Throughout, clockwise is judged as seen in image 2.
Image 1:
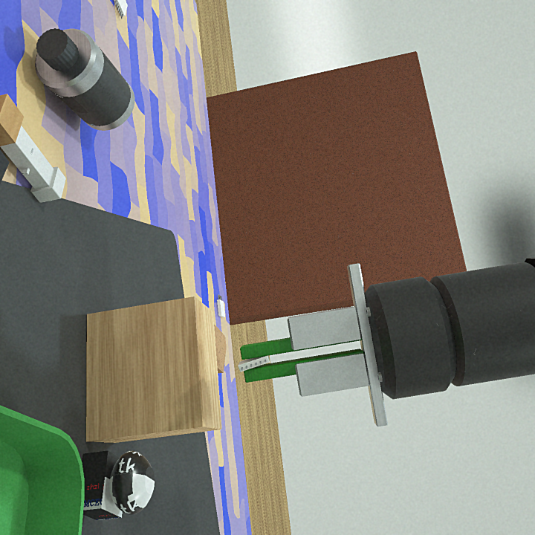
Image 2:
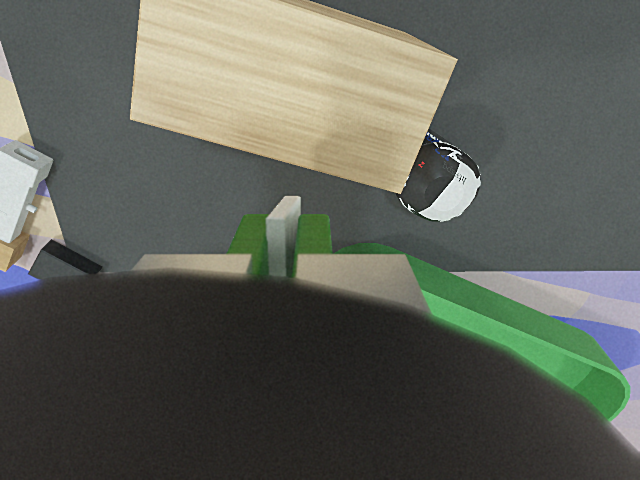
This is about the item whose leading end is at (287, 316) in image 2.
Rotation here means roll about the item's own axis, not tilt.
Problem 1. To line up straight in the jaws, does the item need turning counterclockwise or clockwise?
counterclockwise
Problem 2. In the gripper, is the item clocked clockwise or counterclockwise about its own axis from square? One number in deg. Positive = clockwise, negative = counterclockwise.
9
